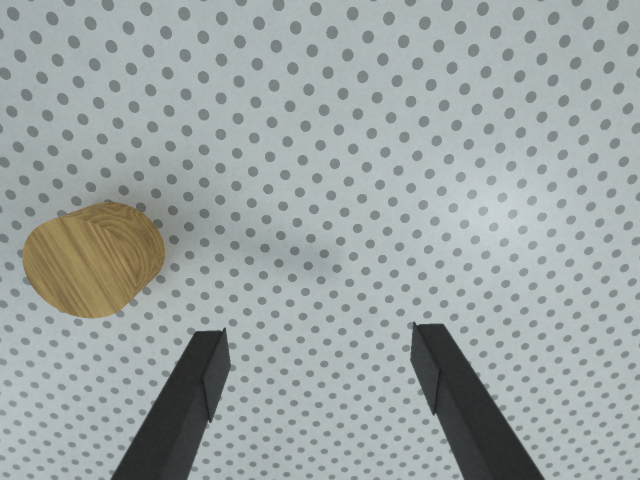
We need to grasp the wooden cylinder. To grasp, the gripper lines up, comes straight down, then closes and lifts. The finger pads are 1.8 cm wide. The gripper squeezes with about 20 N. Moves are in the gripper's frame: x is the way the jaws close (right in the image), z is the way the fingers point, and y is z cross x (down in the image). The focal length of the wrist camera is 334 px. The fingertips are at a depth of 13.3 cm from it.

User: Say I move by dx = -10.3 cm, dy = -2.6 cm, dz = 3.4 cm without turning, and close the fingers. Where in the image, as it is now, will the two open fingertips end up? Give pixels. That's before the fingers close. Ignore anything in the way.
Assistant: (18, 261) and (176, 256)

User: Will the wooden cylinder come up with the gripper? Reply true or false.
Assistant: true

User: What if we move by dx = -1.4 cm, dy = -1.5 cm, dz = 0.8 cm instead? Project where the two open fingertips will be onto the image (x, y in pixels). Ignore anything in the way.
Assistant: (193, 303) and (373, 298)

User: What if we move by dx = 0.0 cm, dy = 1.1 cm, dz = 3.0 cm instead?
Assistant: (245, 327) and (393, 323)
